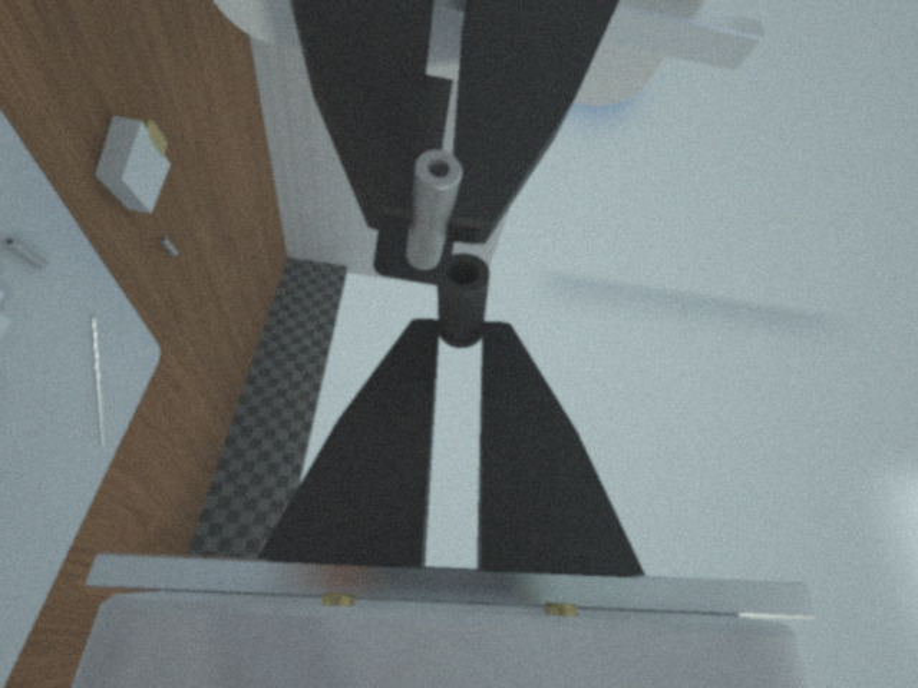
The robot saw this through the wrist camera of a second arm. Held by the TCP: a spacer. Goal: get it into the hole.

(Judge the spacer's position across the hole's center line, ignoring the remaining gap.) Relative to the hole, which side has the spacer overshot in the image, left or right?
Left
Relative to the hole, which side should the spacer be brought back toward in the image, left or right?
Right
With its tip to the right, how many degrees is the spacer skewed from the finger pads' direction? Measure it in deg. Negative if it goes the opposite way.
0.0
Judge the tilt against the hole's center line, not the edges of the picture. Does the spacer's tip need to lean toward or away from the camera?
It needs to lean toward the camera.
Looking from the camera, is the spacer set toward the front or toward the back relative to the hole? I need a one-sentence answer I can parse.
It is set toward the front.
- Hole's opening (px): (463, 272)
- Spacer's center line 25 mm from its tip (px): (438, 168)
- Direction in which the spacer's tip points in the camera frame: [-0.16, 0.29, 0.94]
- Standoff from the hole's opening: 0.0130 m
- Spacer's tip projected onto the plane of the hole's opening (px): (426, 297)
